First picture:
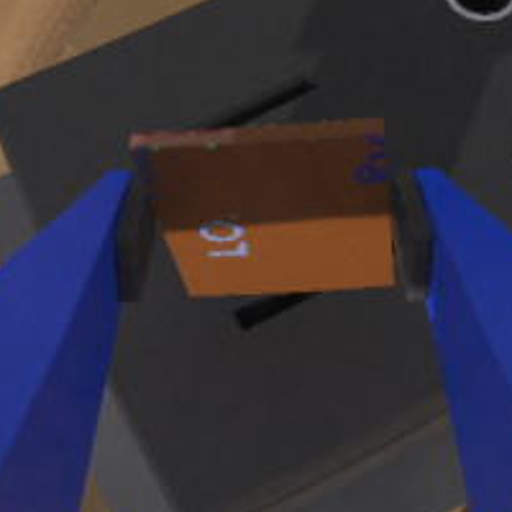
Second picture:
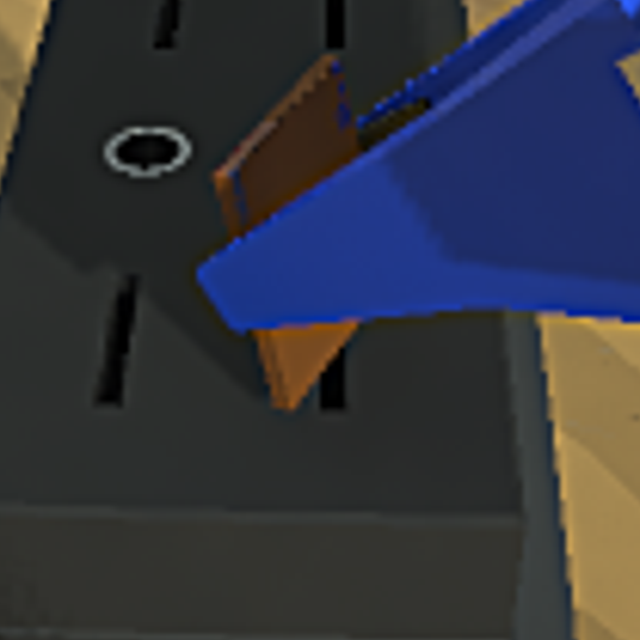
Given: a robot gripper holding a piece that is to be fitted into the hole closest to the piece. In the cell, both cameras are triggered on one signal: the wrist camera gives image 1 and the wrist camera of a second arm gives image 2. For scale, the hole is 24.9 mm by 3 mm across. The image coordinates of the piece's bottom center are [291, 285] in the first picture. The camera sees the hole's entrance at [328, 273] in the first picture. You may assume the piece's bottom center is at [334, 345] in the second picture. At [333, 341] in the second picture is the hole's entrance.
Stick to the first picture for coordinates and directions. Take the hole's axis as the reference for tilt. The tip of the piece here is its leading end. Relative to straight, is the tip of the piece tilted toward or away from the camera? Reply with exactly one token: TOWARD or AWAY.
TOWARD

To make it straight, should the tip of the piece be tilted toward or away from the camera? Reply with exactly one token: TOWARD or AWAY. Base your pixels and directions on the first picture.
AWAY

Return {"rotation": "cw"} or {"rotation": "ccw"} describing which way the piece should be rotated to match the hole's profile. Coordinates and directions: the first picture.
{"rotation": "ccw"}

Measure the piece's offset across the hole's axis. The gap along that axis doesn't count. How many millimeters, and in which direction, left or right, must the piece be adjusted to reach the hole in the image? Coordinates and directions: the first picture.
4.4 mm, right

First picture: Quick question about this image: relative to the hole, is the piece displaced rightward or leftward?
It's displaced leftward.

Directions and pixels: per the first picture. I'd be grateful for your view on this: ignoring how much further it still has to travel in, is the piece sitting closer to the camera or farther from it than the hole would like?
closer

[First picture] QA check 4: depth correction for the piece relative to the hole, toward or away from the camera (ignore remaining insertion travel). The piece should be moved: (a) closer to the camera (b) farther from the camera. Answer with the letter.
b

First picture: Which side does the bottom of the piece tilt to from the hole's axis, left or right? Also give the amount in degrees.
right, 5°

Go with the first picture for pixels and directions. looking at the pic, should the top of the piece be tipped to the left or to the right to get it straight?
right

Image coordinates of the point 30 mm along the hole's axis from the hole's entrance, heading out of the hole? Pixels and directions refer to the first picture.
[332, 183]

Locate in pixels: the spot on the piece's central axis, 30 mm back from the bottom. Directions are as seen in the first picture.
[258, 146]

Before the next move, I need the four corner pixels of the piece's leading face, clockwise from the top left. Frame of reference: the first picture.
[191, 281], [392, 270], [394, 285], [190, 296]

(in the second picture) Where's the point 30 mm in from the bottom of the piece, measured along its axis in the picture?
[282, 128]

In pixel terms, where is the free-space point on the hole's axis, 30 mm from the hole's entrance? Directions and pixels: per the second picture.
[337, 128]

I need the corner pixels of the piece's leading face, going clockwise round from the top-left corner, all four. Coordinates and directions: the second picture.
[373, 282], [389, 285], [291, 412], [275, 408]

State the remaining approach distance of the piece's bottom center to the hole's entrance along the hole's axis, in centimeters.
0.35 cm

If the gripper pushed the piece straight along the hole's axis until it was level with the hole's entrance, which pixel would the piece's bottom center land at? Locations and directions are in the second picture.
[333, 368]

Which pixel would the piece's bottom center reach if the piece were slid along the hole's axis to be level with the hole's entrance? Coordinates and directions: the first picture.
[291, 293]
